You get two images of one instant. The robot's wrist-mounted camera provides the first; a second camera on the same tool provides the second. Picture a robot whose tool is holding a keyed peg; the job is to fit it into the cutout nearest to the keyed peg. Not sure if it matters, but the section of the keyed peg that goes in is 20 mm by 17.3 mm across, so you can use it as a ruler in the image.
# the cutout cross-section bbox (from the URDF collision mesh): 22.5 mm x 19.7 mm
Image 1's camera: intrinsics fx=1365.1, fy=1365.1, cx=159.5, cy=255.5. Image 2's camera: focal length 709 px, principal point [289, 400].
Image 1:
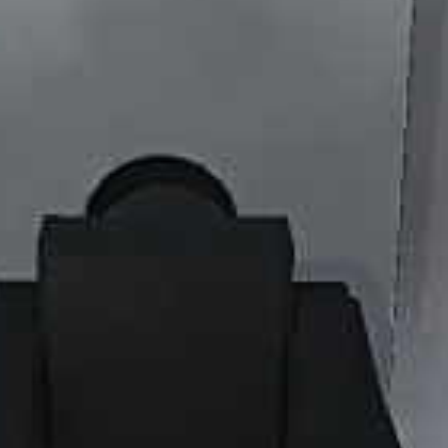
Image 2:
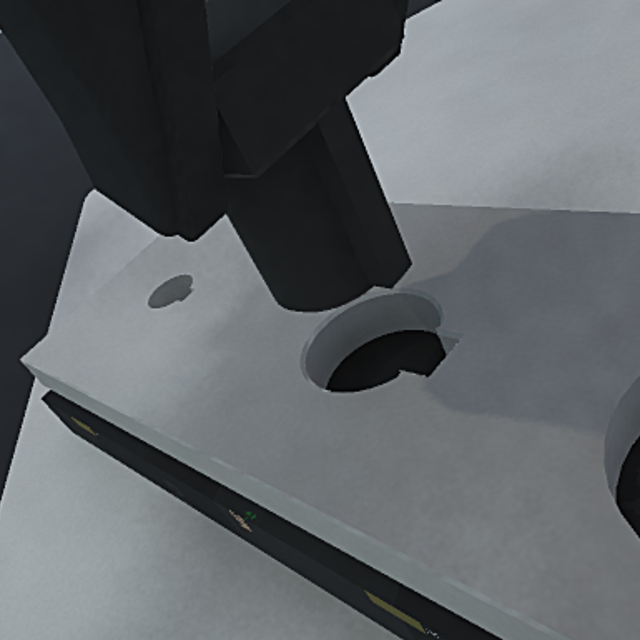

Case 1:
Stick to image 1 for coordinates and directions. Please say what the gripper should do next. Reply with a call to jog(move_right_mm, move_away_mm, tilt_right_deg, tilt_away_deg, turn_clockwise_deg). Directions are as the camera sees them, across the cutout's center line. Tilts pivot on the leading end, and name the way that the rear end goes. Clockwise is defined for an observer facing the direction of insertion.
jog(-0.6, 1.0, 0, 0, 0)
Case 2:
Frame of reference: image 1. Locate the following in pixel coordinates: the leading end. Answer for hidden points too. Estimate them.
[165, 252]
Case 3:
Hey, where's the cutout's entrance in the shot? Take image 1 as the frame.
[161, 231]
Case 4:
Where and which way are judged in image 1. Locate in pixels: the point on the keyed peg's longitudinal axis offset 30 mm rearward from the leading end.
[164, 355]
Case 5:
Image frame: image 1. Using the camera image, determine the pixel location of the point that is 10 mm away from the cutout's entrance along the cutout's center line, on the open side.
[160, 258]
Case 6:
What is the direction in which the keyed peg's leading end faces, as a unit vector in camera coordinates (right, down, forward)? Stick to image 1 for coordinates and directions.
[0.01, -0.34, 0.94]
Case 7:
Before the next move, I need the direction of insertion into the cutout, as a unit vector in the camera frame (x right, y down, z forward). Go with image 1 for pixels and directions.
[0.00, -0.34, 0.94]
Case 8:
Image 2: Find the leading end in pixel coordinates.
[337, 274]
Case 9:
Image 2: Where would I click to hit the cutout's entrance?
[369, 337]
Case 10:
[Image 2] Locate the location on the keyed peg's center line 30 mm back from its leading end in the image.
[226, 46]
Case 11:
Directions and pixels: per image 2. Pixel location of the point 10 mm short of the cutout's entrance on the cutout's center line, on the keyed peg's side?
[341, 280]
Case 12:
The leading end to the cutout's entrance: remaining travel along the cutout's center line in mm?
10.4 mm
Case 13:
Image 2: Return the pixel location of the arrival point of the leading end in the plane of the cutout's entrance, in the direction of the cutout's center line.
[366, 333]
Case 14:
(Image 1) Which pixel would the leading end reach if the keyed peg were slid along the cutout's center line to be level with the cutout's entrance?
[165, 224]
